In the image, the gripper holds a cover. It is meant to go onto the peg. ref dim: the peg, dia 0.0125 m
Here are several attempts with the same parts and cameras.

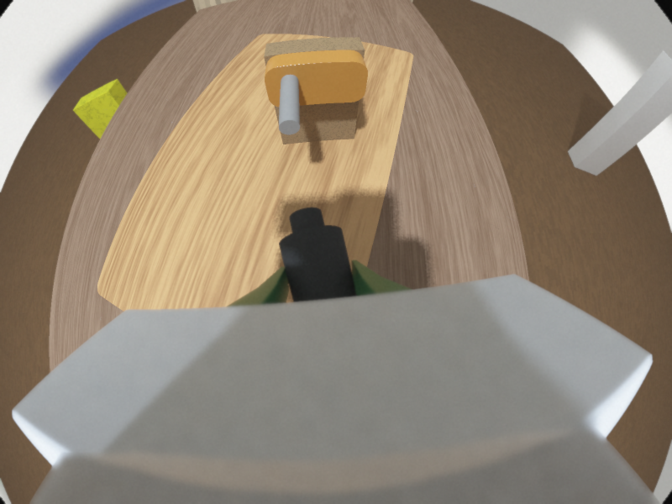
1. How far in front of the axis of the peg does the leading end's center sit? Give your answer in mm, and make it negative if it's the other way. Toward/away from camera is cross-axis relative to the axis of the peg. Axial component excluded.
-7.8
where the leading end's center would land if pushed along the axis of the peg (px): [301, 135]

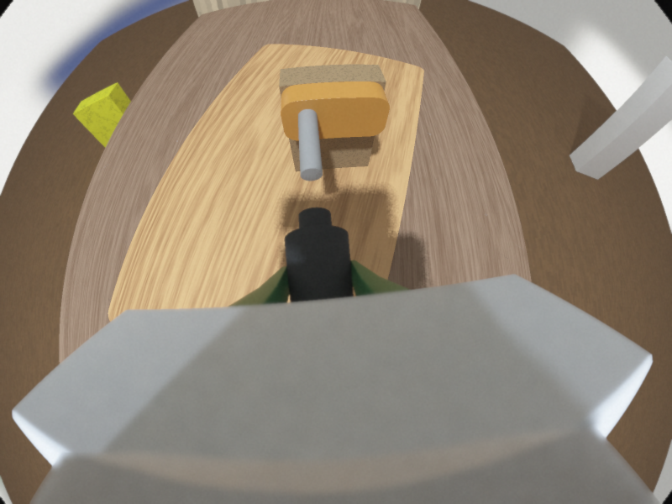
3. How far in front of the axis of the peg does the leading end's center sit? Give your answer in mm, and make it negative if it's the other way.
0.0
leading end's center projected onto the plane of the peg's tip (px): [311, 174]

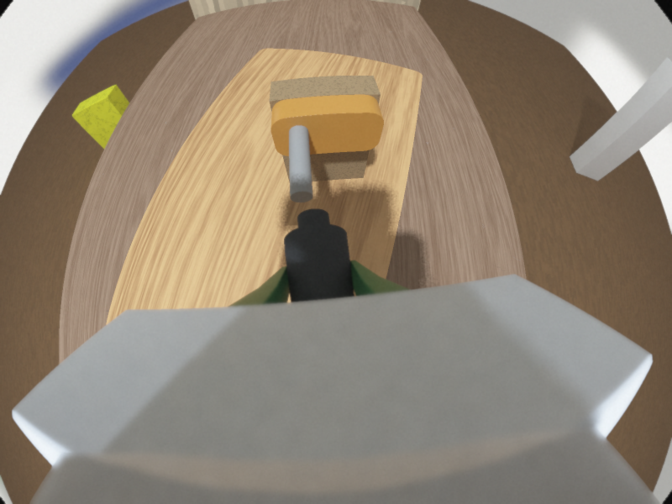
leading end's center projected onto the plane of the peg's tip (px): [311, 196]

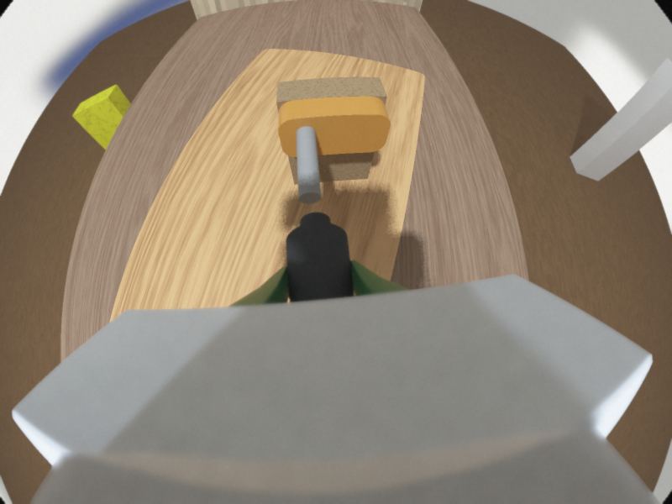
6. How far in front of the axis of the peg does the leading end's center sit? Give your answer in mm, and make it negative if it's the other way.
-4.4
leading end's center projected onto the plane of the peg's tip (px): [313, 201]

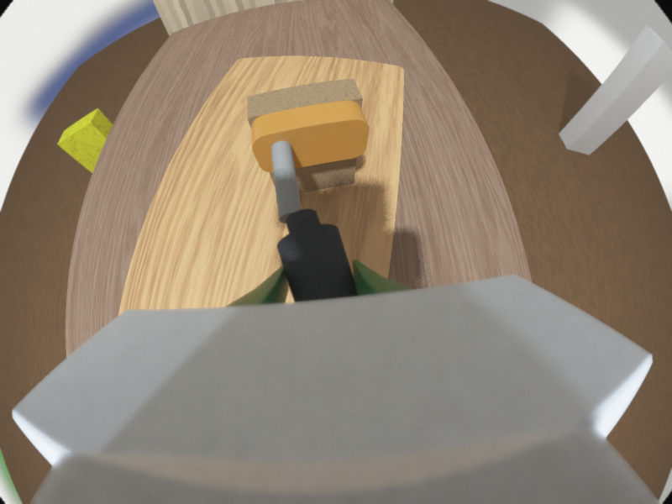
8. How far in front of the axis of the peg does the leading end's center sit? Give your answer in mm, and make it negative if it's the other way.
+1.6
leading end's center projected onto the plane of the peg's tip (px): [300, 215]

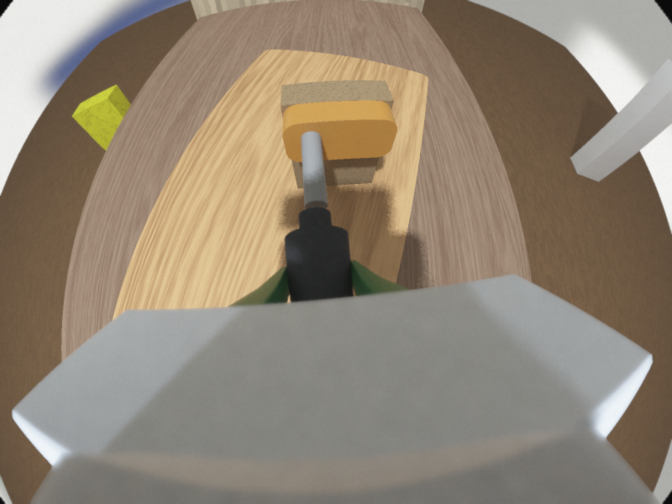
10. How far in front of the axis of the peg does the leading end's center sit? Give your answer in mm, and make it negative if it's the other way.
+2.4
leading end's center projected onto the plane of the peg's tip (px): [313, 204]

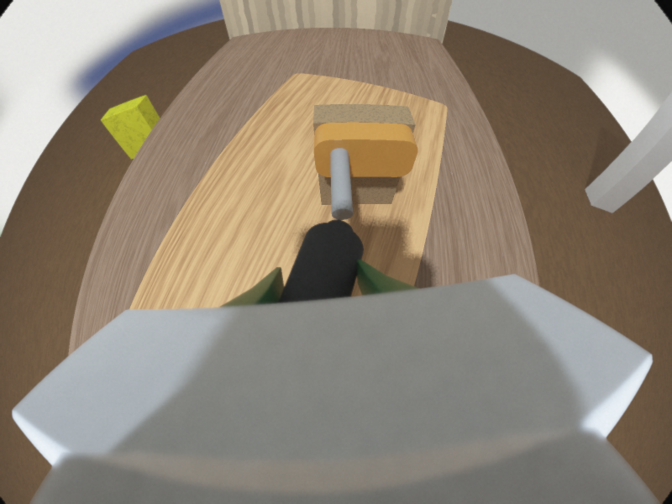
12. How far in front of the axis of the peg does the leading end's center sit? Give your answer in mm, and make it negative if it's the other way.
-0.1
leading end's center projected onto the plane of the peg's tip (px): [338, 214]

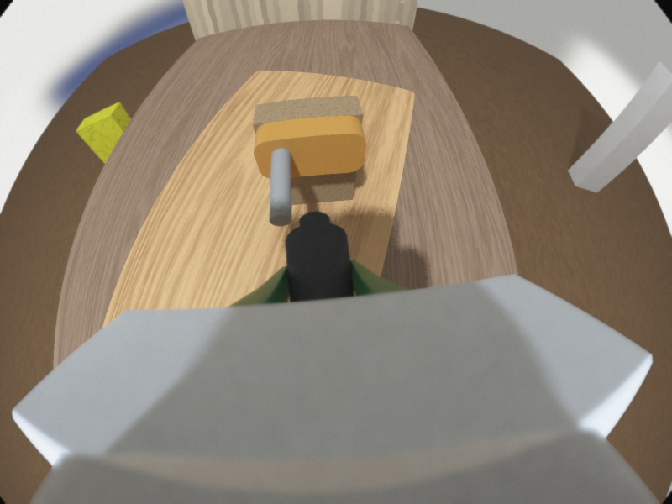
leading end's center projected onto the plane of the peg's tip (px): [314, 217]
